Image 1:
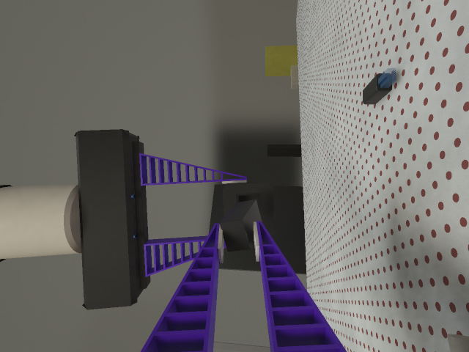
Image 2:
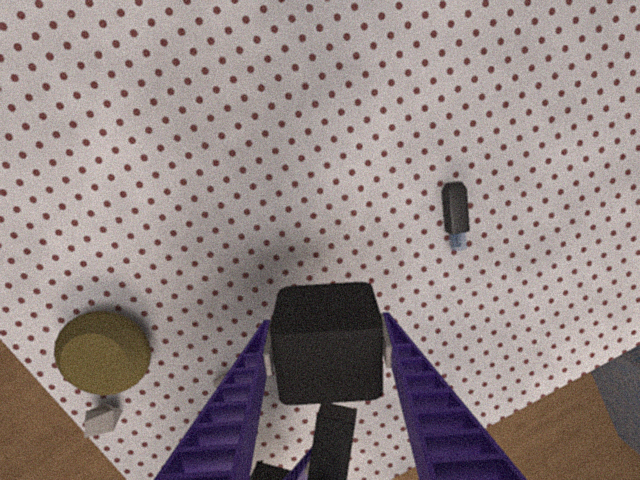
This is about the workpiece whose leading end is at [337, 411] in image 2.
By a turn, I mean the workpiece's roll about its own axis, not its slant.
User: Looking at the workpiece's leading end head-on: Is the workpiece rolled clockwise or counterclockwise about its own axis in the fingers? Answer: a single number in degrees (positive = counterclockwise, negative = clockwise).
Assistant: -12

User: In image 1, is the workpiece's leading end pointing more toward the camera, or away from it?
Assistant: Away
